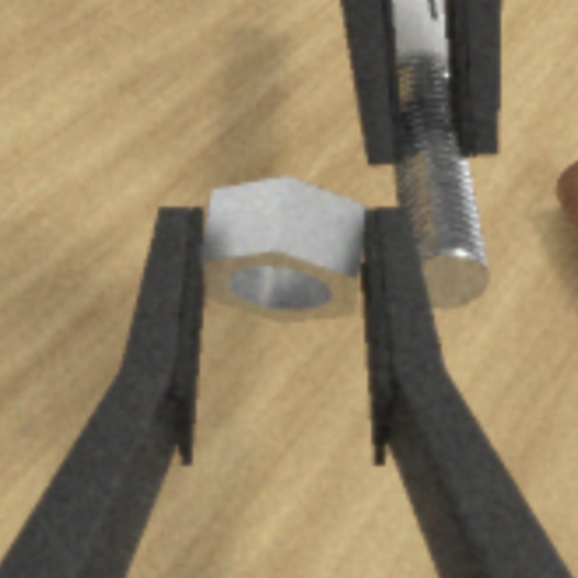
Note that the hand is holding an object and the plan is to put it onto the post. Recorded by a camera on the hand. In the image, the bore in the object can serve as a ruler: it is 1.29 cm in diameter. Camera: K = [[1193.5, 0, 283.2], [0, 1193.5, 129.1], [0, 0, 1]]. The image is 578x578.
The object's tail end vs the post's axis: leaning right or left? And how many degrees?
Left, 9°
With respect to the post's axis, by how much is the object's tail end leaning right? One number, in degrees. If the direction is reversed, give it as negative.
-9
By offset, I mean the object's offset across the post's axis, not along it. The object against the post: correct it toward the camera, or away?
away
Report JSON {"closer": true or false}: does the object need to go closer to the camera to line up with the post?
{"closer": false}
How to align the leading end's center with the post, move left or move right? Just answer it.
Right
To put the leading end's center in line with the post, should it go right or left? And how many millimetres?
Right, 20.3 mm
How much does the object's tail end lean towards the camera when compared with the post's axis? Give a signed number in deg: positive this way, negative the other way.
-20
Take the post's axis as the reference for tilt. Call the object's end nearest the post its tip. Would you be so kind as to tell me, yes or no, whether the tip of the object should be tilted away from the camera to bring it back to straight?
Yes
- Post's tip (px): (447, 282)
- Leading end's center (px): (289, 216)
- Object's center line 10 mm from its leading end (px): (279, 288)
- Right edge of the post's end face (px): (489, 279)
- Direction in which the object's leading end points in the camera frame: [0.13, -0.85, 0.52]
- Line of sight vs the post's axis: 46°
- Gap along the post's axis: 3.9 mm
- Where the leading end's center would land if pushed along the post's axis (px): (289, 196)
